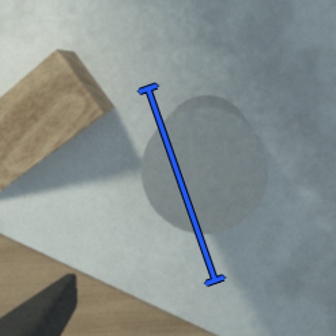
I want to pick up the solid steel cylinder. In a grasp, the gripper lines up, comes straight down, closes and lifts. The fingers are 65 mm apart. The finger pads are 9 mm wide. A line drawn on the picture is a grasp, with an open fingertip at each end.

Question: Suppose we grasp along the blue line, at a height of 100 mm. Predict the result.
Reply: The fingers miss it, and close on air.
